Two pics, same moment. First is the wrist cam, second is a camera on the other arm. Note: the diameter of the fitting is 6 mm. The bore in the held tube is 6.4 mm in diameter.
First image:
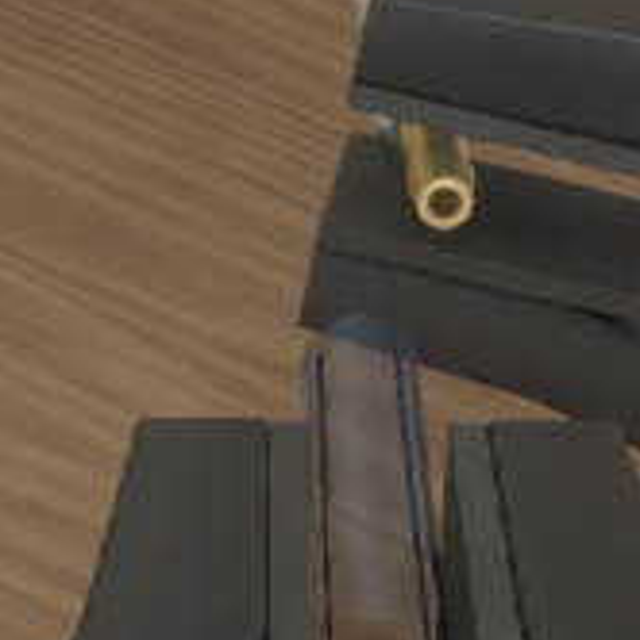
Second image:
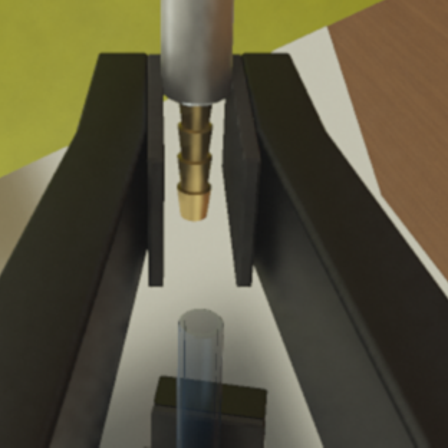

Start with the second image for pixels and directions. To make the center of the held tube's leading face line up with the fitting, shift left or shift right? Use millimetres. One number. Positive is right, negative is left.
-2
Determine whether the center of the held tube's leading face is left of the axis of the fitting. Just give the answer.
No
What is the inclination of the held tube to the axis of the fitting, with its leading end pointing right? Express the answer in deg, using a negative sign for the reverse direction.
0
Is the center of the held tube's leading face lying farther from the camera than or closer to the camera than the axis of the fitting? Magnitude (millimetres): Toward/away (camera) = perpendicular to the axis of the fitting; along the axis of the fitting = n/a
Farther, 8 mm
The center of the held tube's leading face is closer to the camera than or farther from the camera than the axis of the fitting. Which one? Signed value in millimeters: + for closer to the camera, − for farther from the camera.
-8
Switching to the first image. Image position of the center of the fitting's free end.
(444, 203)
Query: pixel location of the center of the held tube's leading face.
(358, 364)
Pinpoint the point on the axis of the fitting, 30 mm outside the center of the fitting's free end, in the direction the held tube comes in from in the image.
(471, 363)
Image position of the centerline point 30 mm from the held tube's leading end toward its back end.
(374, 580)
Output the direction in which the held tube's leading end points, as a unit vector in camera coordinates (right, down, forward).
[-0.02, -0.50, 0.86]
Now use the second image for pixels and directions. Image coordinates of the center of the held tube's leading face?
(201, 322)
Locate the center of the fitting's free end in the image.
(193, 214)
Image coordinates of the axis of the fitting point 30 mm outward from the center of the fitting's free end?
(191, 357)
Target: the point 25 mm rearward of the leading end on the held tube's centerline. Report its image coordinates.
(198, 425)
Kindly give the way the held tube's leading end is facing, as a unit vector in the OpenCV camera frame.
[0.00, -0.95, -0.32]
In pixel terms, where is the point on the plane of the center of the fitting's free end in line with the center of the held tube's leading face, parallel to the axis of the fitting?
(204, 189)
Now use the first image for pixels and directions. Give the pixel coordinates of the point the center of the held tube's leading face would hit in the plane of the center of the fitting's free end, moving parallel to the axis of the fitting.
(347, 210)
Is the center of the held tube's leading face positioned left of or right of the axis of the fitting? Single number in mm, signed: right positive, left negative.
-8
